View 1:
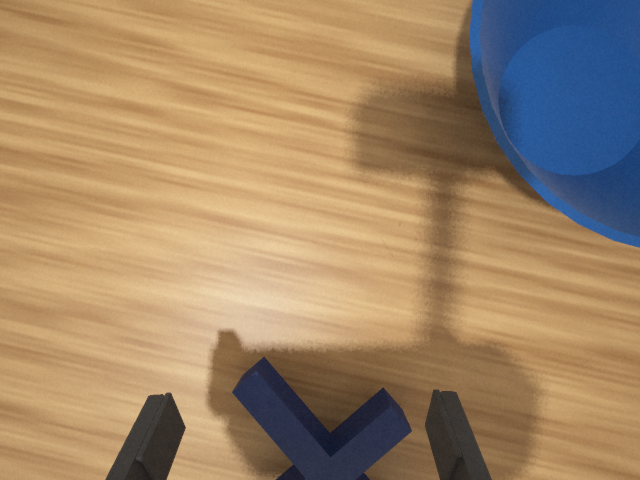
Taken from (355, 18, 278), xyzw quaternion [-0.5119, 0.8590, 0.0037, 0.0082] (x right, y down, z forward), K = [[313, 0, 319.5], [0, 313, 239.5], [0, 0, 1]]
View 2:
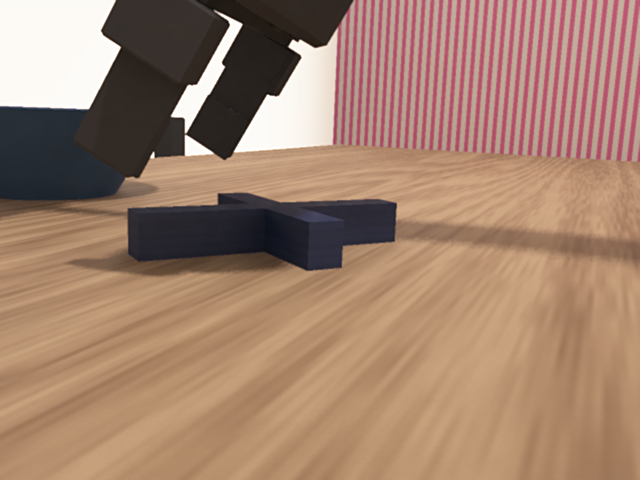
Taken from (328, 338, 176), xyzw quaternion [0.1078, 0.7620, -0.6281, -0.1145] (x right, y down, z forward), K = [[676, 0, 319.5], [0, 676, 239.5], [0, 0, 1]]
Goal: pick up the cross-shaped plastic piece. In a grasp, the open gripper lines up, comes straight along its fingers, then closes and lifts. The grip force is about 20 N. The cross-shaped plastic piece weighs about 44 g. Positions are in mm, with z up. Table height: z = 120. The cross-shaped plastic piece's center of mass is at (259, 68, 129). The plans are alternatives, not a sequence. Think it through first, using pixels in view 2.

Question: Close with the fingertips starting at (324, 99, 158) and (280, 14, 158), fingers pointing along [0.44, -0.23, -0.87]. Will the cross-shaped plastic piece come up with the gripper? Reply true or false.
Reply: Open fingertips: (111, 160) and (204, 147)
Their height above the table: 38 mm
Way in: clear.
Between the pads: nothing. They close 16 mm short of it.
Answer: false

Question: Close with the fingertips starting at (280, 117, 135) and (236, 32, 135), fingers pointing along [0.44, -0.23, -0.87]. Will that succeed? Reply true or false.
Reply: Open fingertips: (248, 233) and (301, 199)
Their height above the table: 15 mm
Way in: clear.
The fingers overlap it by 10 mm from their tips.
They meet a corner or a slope.
That's too steep for friction to hold.
Answer: false

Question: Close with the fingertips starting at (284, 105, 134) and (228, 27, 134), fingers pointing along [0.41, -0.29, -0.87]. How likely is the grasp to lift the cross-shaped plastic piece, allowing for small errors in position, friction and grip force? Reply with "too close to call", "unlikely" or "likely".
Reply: Open fingertips: (230, 232) and (315, 202)
Their height above the table: 14 mm
Way in: clear.
The fingers overlap it by 12 mm from their tips.
They meet a corner or a slope.
That's too steep for friction to hold.
Answer: unlikely

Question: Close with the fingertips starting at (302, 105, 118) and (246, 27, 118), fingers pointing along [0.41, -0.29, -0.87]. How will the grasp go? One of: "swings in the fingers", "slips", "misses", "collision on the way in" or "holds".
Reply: Open fingertips: (178, 276) and (278, 233)
Their height above the table: -2 mm
Way in: a finger hits the table at (305, 232).
Answer: collision on the way in
